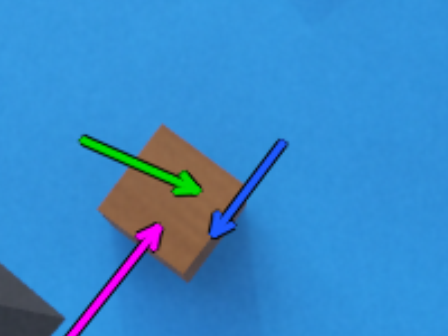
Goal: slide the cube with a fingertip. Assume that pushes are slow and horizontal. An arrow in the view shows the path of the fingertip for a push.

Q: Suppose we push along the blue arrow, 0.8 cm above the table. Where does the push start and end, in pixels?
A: From (282, 143) to (213, 233)

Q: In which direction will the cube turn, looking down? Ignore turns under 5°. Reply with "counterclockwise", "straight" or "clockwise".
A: clockwise
